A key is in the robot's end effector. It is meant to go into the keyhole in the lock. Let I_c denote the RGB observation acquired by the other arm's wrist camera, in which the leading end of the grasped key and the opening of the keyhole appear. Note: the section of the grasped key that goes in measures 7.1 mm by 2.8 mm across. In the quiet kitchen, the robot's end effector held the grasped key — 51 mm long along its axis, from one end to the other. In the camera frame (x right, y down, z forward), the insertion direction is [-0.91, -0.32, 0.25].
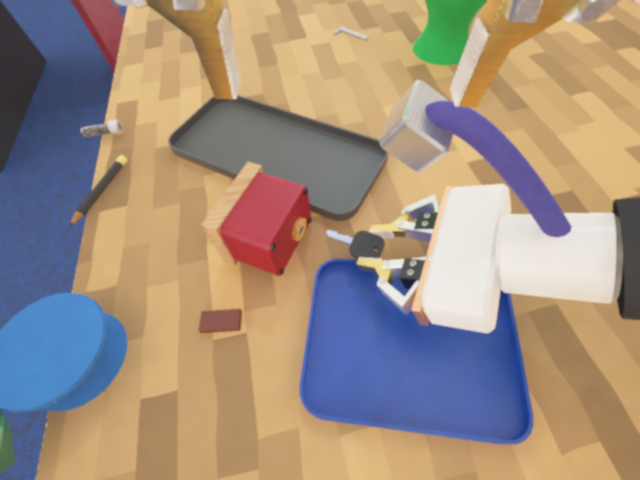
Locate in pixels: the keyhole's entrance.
[301, 230]
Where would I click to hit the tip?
[326, 232]
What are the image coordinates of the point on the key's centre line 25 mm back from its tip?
[353, 241]
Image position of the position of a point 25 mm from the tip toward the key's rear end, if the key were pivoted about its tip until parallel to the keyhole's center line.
[353, 241]
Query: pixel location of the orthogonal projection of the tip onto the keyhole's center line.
[323, 237]
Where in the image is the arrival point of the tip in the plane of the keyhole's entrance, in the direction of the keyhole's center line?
[304, 224]
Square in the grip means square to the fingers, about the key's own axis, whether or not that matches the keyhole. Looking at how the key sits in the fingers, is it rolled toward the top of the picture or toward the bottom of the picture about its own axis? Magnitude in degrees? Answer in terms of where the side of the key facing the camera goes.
Can't tell exactly from this view: probably between 21° up and 38° down. I'd look again from closer, or from another side.
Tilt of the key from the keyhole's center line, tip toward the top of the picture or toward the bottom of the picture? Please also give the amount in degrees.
up, 1°
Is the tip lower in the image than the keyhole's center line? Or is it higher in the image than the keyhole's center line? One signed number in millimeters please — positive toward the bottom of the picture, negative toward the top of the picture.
-5.5
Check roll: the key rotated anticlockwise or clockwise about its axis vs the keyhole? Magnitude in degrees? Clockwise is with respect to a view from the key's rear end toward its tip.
Hard to tell from this view: somewhere between 40° clockwise and 18° anticlockwise. I'd look again from closer, or from another side.
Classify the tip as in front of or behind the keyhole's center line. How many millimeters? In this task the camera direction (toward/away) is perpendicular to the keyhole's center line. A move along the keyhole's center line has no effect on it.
Unclear from this view: somewhere between 0.0 mm and 13.0 mm behind. I'd look again from closer, or from another side.
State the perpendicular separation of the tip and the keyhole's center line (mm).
6.4 mm
